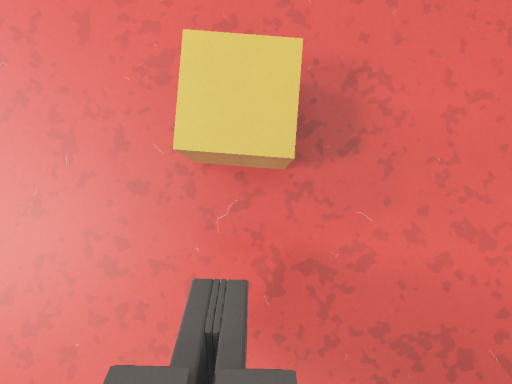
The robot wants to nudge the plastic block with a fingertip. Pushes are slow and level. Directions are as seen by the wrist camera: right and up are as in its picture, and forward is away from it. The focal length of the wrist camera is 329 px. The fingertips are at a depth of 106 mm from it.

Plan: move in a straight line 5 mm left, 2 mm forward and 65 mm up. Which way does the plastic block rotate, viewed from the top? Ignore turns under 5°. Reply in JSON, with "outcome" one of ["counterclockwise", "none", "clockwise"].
{"outcome": "clockwise"}
